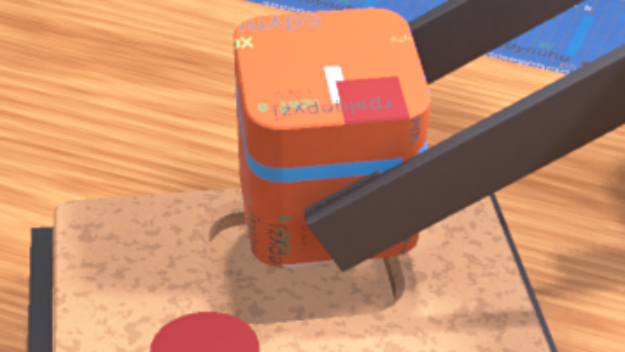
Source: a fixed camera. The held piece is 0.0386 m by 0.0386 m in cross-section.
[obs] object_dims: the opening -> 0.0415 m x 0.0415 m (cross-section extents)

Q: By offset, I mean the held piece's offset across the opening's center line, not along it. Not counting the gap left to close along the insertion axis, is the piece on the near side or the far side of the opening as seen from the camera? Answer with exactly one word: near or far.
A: far
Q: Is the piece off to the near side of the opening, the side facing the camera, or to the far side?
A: far
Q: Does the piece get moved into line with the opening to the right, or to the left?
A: left
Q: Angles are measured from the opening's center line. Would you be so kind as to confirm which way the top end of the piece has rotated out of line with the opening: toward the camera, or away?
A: Toward
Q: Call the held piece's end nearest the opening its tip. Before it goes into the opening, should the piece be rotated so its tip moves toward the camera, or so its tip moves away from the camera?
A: It should be rotated so its tip moves toward the camera.
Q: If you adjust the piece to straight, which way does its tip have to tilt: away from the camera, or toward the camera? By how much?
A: Toward the camera, 6 degrees
